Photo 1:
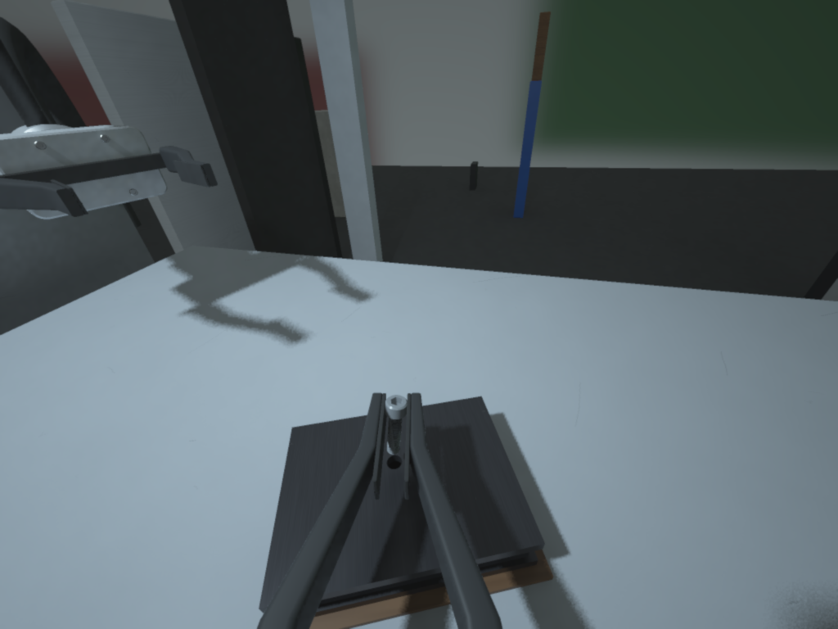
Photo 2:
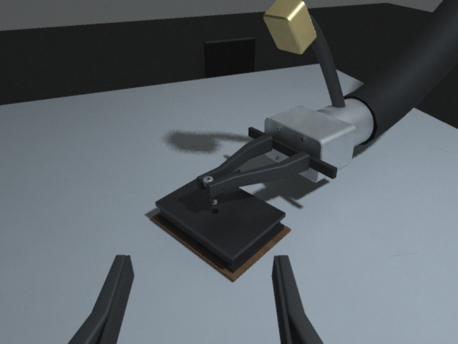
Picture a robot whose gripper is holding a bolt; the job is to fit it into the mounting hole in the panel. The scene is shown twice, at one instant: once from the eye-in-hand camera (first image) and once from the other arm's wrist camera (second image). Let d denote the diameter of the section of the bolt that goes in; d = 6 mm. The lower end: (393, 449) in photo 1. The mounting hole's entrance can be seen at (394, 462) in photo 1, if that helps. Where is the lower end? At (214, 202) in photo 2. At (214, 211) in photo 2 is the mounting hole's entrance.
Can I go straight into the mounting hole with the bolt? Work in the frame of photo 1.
Not yet. Swing the bolt's back end 9° left and 7° to the near side, pivoting on its lower end. Then guide it straight in.
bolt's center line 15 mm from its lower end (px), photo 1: (395, 424)
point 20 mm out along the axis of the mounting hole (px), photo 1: (390, 436)
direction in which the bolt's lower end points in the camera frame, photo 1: [-0.09, 0.89, 0.44]
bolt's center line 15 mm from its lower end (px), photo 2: (210, 190)
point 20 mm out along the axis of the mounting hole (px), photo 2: (214, 194)
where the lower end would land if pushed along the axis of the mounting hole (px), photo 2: (214, 211)
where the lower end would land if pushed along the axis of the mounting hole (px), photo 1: (395, 461)

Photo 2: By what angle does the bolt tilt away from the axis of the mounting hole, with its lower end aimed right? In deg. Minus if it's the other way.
11

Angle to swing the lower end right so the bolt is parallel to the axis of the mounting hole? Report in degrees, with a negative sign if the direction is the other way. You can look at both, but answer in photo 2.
-11

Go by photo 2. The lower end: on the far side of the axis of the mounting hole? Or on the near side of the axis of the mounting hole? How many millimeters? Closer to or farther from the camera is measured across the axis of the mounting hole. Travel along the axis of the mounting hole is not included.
far side, 0.2 mm

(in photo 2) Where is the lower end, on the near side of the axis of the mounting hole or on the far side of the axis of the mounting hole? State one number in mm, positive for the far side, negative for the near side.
0.2
